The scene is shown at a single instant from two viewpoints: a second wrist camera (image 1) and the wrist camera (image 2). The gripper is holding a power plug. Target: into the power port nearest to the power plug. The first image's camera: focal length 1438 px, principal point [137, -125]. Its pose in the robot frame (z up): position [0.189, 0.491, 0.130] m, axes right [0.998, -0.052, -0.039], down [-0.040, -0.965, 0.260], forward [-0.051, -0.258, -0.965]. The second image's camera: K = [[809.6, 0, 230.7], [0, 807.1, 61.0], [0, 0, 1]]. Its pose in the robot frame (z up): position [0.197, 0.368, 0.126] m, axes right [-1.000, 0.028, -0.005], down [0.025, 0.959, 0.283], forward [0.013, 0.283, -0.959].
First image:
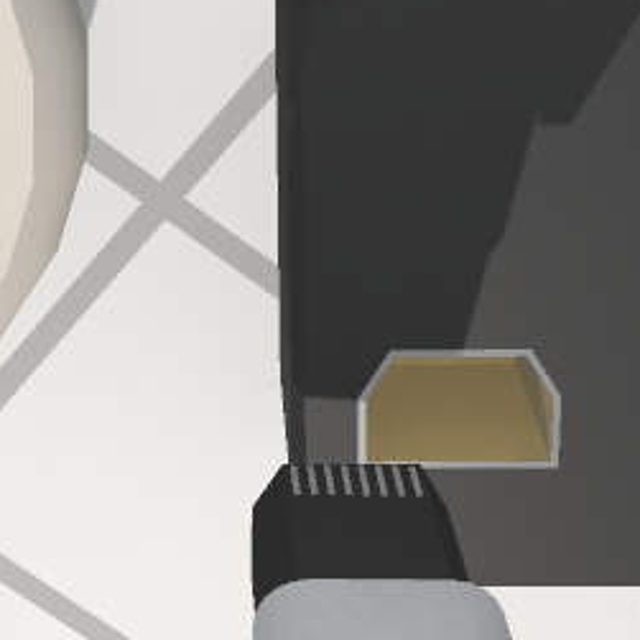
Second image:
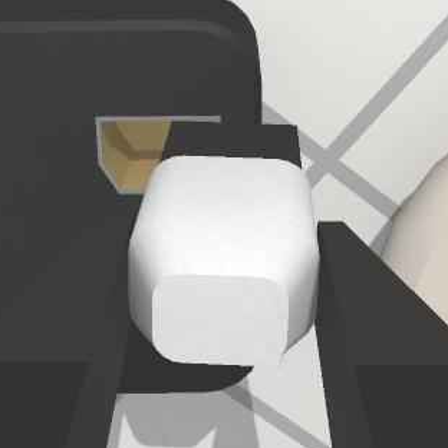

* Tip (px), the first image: [349, 516]
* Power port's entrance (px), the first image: [459, 409]
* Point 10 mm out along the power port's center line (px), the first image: [481, 486]
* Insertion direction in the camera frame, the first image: [0.04, -0.26, 0.96]
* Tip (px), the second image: [233, 159]
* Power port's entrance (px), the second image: [159, 155]
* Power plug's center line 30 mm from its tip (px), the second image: [222, 288]
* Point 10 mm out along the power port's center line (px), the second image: [152, 185]
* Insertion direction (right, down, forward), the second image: [0.01, -0.28, 0.96]
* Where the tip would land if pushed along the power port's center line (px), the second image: [233, 132]
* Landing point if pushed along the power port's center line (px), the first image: [338, 443]
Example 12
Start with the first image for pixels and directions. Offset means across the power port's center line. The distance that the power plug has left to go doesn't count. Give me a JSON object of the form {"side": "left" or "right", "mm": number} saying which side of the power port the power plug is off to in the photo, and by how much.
{"side": "left", "mm": 10.9}
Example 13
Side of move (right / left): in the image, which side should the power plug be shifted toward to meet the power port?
Right
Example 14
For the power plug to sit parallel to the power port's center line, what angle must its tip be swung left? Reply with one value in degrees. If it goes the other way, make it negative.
-2
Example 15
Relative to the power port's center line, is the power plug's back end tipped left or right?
Right
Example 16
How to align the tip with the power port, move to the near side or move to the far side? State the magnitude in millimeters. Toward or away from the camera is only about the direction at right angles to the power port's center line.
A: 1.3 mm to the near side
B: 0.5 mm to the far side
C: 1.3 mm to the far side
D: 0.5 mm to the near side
A
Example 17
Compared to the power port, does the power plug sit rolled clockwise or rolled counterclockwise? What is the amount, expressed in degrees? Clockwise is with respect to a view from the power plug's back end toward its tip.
Clockwise, 2°
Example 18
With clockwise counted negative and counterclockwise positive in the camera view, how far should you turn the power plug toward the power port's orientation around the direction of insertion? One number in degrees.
+2°
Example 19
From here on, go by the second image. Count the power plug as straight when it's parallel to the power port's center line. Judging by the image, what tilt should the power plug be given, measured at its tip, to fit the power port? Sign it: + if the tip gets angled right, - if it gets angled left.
-2°
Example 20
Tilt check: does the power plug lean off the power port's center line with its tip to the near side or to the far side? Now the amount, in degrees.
Near side, 1°
